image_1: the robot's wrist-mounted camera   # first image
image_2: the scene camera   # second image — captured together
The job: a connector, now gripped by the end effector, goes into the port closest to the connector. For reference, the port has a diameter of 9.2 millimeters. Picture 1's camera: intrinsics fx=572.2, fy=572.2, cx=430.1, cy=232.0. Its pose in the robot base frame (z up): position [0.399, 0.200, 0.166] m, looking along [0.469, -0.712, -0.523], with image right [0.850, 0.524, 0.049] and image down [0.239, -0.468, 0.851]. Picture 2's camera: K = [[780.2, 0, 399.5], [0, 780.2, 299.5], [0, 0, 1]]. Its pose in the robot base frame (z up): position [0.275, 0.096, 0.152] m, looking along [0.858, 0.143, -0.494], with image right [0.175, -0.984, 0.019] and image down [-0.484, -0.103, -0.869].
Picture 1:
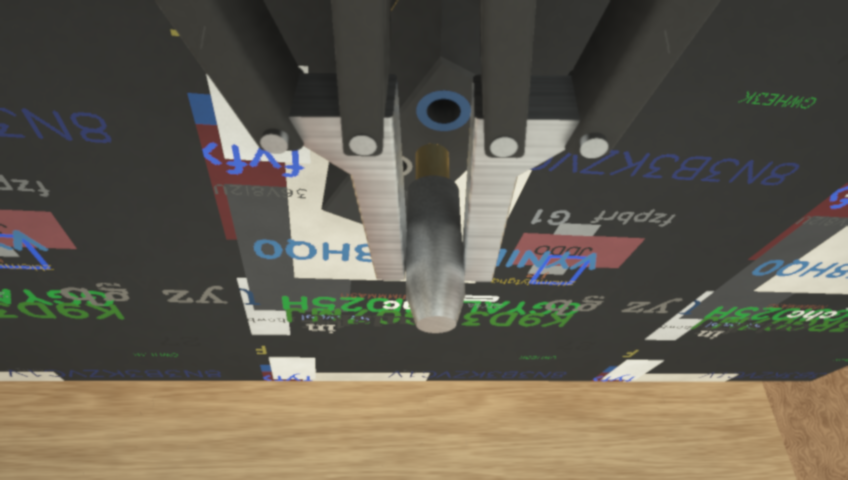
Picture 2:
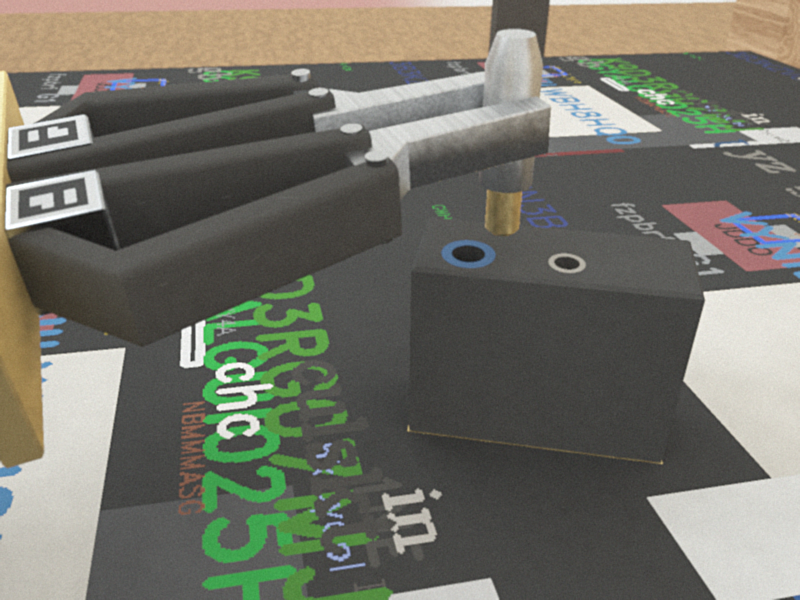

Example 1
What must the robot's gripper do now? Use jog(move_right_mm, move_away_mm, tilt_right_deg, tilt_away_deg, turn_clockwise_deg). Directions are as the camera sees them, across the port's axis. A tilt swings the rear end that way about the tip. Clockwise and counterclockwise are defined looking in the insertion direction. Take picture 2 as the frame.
jog(-8.4, -1.2, 1, -2, 0)
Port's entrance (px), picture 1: (443, 111)
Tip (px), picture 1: (432, 151)
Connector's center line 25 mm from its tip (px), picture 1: (433, 227)
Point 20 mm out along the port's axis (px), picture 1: (442, 169)
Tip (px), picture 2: (501, 231)
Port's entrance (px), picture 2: (468, 253)
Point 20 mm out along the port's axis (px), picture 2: (472, 186)
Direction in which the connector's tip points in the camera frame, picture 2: [0.00, 0.85, 0.53]
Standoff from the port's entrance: 7 mm
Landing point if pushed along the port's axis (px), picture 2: (499, 253)
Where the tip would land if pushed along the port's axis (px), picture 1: (432, 132)
